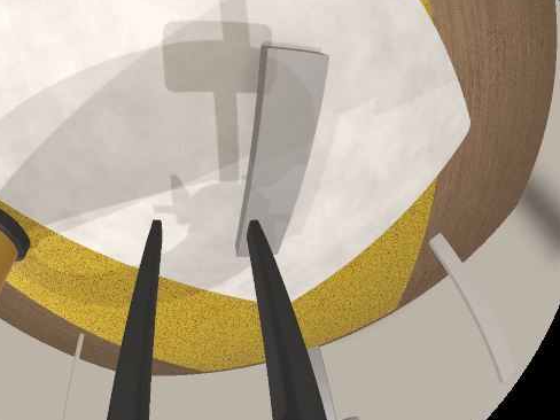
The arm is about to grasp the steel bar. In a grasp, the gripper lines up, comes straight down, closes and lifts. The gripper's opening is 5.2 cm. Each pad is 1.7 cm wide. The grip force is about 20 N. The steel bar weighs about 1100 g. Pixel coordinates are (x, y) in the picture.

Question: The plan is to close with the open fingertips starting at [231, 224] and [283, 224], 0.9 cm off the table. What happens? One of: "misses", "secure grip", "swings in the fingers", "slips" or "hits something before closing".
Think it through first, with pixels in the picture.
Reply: Way in: a finger hits the steel bar at [283, 233].
Answer: hits something before closing
